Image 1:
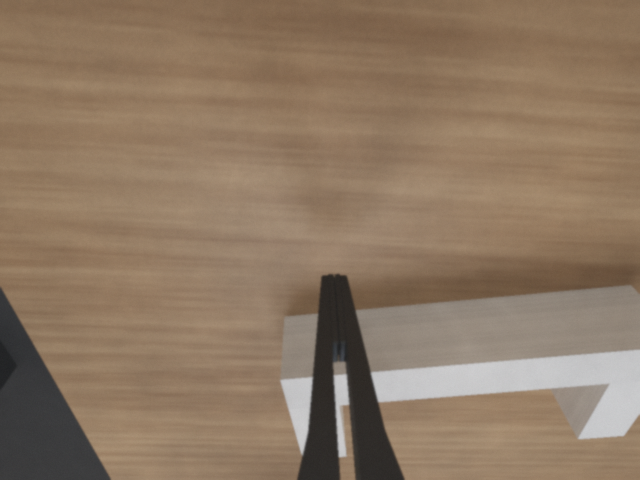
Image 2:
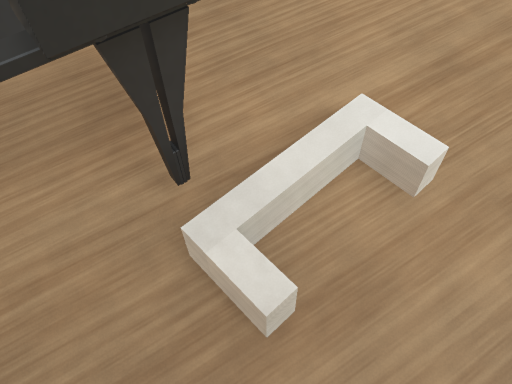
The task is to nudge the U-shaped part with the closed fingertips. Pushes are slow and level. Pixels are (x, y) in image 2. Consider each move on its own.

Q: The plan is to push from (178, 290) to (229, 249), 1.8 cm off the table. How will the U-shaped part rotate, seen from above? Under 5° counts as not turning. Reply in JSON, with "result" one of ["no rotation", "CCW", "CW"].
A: {"result": "no rotation"}

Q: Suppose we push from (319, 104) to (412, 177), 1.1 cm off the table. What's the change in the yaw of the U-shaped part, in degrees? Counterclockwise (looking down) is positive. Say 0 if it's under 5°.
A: -32

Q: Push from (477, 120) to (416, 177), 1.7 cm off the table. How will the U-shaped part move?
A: It slides, and turns clockwise by about 10° (seen from above).

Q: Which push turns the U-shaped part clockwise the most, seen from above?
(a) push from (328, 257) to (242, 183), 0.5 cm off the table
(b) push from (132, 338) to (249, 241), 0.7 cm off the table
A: (a)

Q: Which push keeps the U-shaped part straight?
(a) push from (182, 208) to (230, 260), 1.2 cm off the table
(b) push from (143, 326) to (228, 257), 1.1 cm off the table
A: (b)

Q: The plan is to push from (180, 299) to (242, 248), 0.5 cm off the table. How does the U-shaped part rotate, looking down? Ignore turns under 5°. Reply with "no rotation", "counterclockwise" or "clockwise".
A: no rotation

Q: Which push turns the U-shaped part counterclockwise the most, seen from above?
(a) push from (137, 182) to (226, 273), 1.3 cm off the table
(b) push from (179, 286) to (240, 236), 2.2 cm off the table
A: (a)

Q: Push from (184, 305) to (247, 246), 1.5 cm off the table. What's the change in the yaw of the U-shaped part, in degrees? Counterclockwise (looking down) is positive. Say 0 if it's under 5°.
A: 0
